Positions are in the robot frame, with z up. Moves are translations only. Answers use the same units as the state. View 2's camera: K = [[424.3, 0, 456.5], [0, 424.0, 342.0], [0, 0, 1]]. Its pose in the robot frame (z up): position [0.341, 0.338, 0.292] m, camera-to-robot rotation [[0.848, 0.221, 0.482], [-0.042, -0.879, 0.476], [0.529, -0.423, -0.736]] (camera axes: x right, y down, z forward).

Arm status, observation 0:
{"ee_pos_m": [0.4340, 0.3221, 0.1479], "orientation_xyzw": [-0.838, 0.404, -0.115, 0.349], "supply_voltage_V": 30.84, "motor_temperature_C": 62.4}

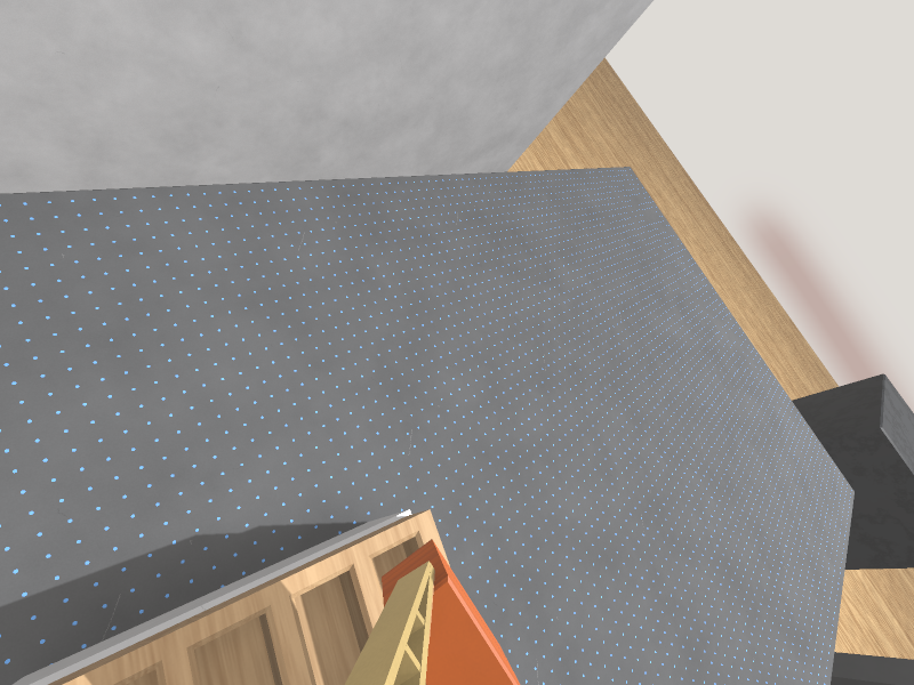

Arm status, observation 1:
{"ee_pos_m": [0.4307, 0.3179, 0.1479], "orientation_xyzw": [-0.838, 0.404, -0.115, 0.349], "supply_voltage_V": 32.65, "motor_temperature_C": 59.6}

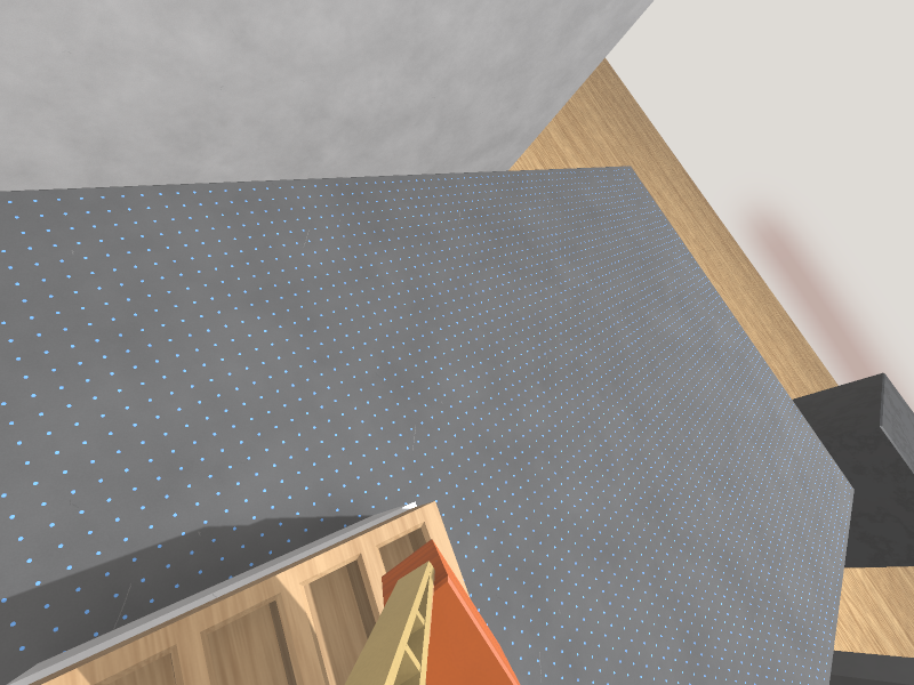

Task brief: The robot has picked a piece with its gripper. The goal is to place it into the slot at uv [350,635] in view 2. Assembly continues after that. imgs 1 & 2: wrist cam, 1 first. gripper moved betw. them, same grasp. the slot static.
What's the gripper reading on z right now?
0.1479
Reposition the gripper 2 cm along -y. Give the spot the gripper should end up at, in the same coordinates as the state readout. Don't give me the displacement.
[0.4307, 0.2979, 0.1479]
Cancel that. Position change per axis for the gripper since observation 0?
[-0.0033, -0.0042, 0.0000]
